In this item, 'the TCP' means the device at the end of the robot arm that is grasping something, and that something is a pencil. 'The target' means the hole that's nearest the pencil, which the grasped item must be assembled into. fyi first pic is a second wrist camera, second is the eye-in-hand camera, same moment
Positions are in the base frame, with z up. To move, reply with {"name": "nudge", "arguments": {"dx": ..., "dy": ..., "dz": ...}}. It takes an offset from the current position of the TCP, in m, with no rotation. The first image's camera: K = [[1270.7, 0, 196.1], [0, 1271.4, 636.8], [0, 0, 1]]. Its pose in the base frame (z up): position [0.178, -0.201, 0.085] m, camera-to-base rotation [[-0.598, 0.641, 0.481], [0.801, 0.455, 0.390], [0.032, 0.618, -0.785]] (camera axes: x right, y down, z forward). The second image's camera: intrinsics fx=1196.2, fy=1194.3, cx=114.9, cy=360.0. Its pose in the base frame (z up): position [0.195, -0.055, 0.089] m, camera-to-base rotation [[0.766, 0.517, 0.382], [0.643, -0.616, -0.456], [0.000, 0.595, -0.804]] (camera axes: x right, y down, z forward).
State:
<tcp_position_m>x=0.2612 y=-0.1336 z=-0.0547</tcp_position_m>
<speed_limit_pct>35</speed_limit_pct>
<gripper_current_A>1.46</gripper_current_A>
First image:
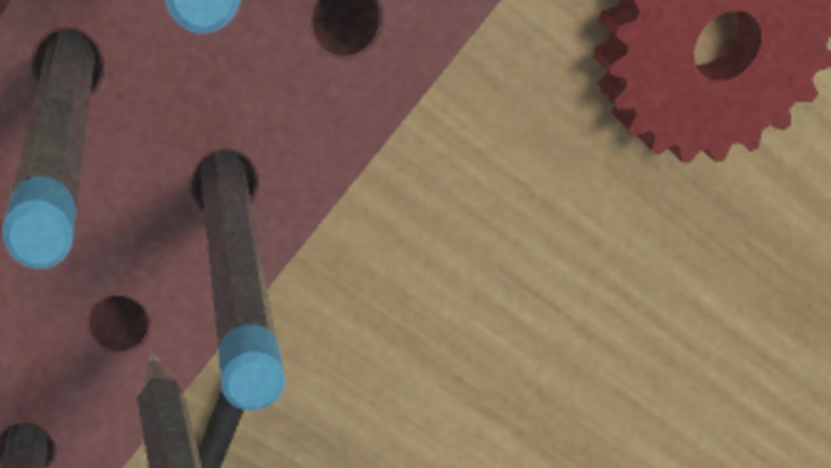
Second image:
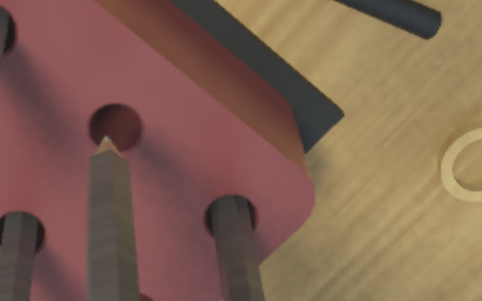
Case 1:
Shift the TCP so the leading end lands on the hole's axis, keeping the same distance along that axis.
{"name": "nudge", "arguments": {"dx": 0.0059, "dy": -0.0041, "dz": 0.0000}}
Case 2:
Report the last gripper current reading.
1.46 A
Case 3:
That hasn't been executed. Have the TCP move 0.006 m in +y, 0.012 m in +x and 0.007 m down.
{"name": "nudge", "arguments": {"dx": 0.0120, "dy": 0.0060, "dz": -0.0070}}
